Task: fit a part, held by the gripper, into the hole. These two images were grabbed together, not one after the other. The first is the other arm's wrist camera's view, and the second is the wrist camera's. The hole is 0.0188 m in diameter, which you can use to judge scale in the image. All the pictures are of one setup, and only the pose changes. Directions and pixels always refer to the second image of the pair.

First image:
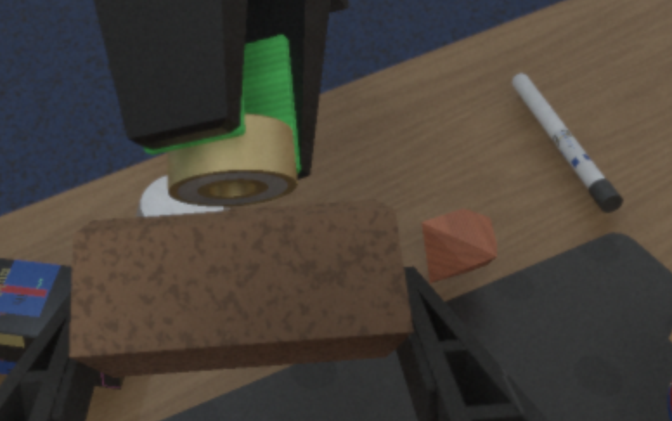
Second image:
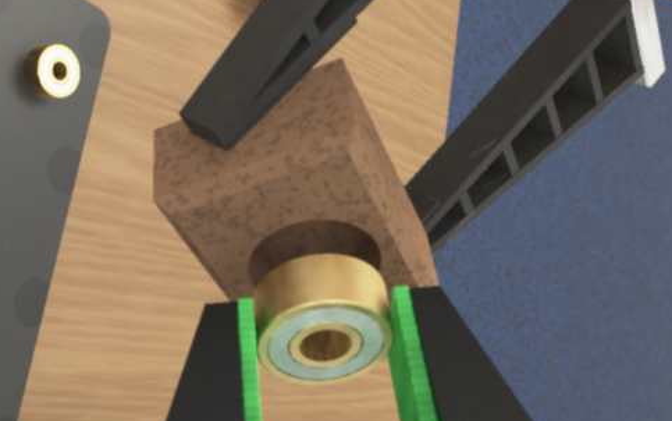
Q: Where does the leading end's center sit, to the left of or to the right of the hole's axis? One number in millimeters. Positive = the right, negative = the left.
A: 0.0
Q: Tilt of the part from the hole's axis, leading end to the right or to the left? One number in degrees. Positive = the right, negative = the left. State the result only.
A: 0
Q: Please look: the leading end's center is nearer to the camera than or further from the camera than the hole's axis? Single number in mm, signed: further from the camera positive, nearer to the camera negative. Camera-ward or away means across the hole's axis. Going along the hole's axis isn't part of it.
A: 0.0
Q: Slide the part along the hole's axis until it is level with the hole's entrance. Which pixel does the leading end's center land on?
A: (314, 266)

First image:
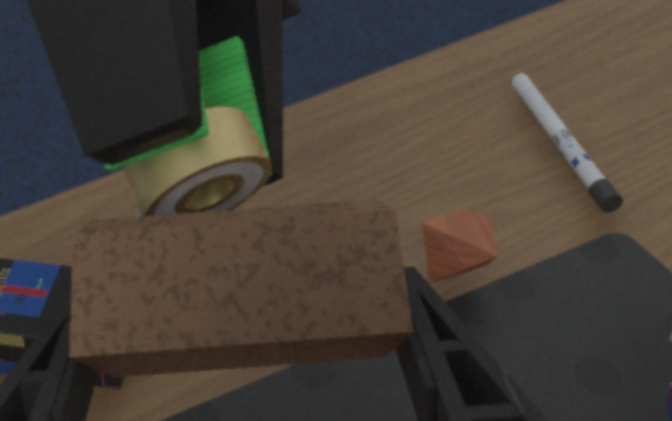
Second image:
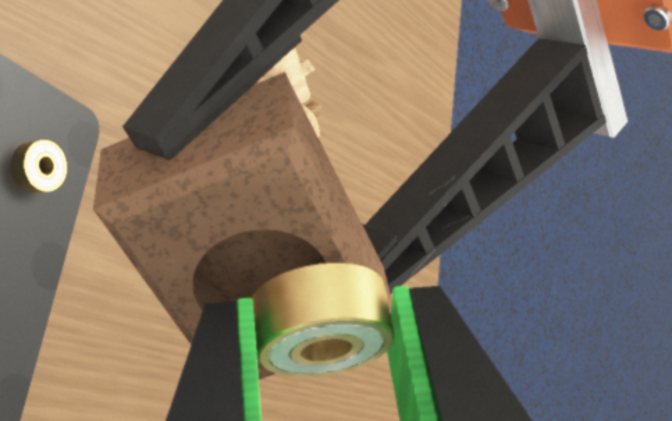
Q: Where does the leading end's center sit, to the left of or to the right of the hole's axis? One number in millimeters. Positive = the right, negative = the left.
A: 7.4
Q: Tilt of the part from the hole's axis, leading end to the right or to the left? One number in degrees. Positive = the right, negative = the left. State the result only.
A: -1
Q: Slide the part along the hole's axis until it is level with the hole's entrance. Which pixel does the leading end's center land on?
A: (315, 279)

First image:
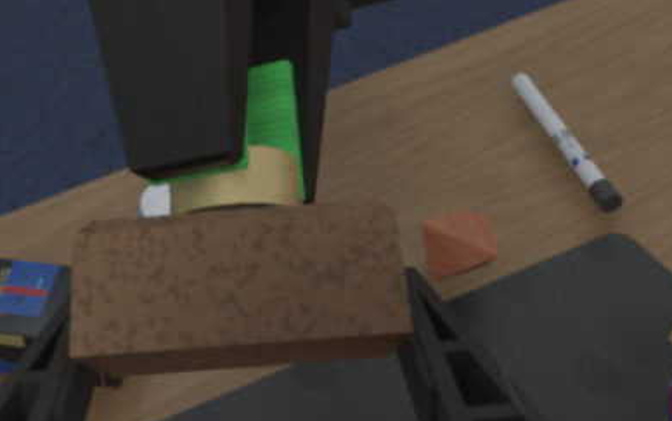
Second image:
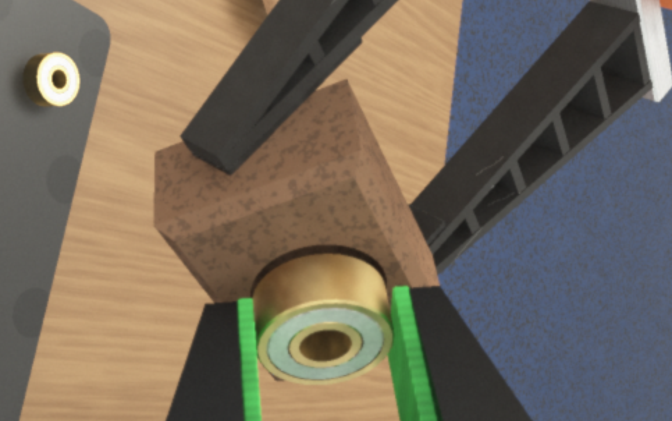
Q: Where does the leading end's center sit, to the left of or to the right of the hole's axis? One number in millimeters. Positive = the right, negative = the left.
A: -0.1
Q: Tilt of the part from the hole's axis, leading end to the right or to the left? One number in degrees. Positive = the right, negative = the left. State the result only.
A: 0
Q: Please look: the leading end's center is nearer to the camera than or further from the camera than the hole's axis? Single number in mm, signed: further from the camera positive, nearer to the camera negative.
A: -0.2
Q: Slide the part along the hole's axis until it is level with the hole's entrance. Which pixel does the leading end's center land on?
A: (318, 290)
